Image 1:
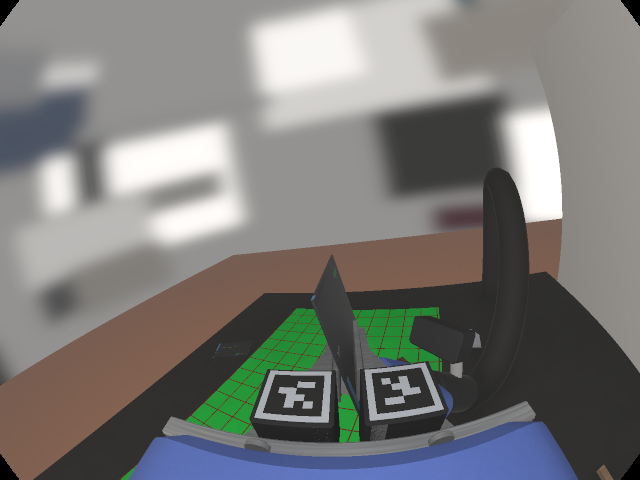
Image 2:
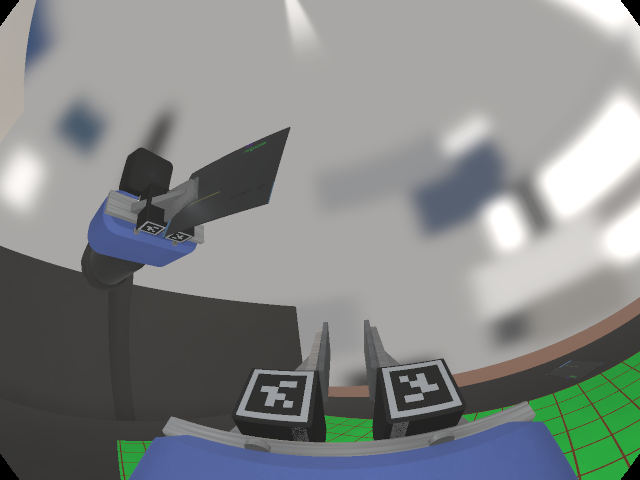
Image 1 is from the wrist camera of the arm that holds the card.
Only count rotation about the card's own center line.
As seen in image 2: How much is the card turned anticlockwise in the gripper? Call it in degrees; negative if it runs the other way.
-15.9
